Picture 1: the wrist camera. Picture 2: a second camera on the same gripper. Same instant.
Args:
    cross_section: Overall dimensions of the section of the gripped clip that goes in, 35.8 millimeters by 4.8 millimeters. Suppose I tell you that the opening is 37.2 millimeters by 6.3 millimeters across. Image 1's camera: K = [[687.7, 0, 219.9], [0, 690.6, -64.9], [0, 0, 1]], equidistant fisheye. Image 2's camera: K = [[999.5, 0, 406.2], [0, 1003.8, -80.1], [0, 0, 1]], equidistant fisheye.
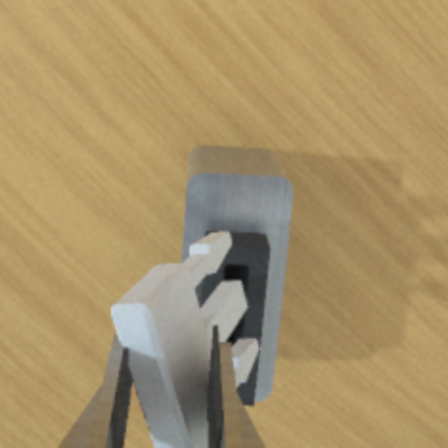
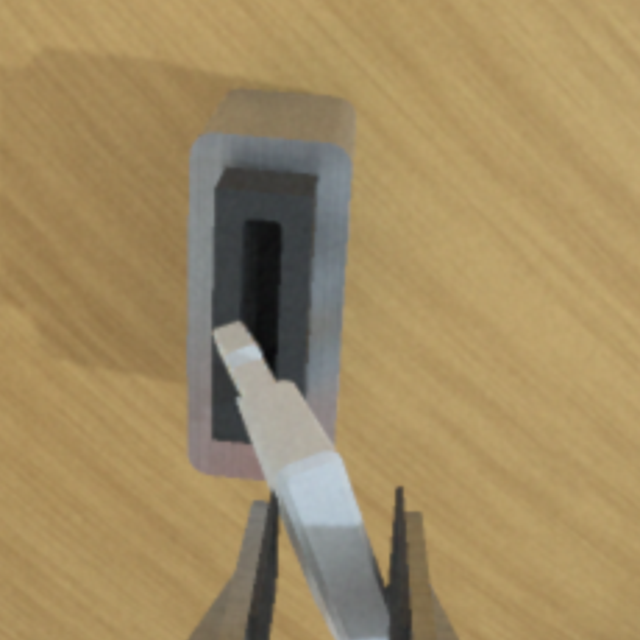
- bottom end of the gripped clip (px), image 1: [235, 293]
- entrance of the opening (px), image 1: [231, 331]
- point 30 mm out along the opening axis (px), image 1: [238, 395]
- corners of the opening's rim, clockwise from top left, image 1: [224, 263], [250, 264], [238, 392], [213, 391]
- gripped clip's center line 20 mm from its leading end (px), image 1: [206, 333]
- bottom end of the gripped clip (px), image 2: [255, 409]
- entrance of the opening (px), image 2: [258, 326]
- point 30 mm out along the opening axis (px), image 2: [233, 426]
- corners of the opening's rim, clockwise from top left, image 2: [242, 217], [283, 221], [275, 425], [237, 421]
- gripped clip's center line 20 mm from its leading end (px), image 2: [289, 473]
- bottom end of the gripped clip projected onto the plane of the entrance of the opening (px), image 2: [259, 394]
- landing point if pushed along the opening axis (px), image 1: [233, 285]
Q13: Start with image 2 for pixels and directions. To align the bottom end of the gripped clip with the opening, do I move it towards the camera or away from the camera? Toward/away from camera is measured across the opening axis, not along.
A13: towards
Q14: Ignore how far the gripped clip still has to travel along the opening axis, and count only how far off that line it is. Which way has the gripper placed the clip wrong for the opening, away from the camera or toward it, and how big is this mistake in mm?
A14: Away from the camera, 13 mm.
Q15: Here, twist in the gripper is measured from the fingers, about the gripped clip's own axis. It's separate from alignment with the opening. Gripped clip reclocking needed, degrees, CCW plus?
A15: -18°
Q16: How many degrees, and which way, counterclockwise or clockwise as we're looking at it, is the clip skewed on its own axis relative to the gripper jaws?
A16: 18 degrees counterclockwise
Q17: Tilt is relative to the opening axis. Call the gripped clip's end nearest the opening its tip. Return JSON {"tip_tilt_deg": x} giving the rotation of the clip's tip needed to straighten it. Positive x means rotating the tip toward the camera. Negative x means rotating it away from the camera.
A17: {"tip_tilt_deg": 7}
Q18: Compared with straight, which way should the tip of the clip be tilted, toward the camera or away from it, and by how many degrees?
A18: Toward the camera, 7°
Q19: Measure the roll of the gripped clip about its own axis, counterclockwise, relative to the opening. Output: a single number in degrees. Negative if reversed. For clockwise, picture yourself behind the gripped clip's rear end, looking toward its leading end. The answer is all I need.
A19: 18
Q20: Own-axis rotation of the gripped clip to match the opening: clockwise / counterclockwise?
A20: clockwise
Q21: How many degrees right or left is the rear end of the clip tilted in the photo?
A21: 19° right.
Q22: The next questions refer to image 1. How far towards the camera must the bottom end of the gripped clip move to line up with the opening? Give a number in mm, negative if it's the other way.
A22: -13
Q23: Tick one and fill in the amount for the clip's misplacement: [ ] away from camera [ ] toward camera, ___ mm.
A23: Toward camera, 13 mm
